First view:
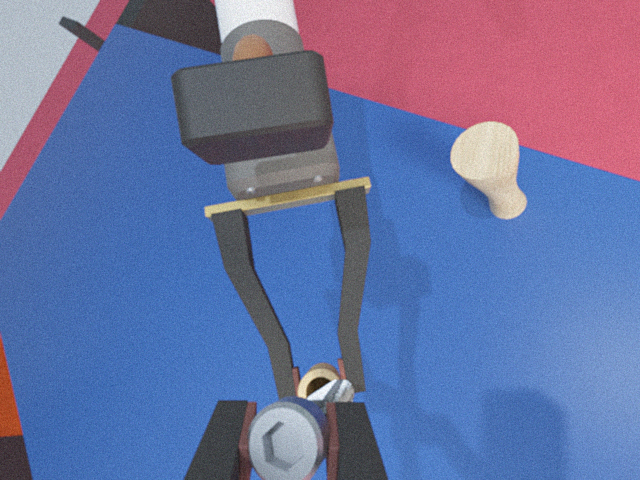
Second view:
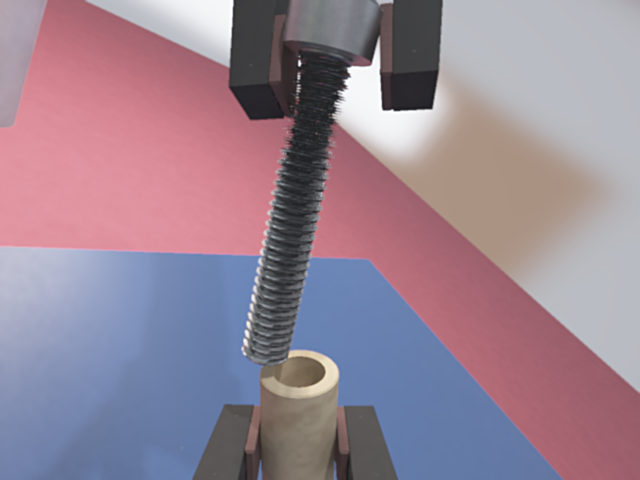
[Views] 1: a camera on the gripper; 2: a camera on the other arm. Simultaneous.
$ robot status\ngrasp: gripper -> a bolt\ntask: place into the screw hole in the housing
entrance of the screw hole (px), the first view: (320, 392)
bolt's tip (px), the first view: (340, 393)
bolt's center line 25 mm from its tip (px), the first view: (329, 403)
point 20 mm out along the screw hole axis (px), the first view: (319, 399)
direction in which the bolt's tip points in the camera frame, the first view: [0.22, 0.22, 0.95]
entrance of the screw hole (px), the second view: (299, 370)
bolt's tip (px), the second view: (265, 352)
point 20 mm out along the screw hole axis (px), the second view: (300, 297)
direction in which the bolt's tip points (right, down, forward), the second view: [-0.22, 0.94, 0.28]
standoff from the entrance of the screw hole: 4.0 mm
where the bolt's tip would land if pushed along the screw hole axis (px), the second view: (265, 367)
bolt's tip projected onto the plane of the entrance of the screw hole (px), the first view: (340, 392)
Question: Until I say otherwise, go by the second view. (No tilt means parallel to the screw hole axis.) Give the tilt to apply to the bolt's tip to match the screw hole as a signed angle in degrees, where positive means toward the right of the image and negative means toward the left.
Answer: +11°
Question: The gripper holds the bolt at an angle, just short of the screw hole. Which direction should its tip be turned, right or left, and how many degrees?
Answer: Right, 11 degrees
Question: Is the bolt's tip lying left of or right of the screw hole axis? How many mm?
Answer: 8.4 mm left
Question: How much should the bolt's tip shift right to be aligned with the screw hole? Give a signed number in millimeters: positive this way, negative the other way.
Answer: 8.4
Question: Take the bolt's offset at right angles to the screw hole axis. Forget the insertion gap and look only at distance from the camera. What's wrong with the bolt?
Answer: Too far from the camera.
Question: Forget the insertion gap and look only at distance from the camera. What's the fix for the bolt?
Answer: Move it toward the camera.
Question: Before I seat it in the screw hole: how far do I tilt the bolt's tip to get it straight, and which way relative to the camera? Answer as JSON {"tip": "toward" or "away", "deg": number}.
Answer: {"tip": "toward", "deg": 2}
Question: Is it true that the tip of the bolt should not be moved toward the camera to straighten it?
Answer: No
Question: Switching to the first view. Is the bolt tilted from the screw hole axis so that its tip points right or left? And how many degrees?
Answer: 11 degrees right
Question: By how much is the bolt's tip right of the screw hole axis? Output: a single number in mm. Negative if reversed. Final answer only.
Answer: 8.6
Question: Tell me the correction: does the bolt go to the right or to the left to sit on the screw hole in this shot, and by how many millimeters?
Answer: To the left, 8.6 millimeters
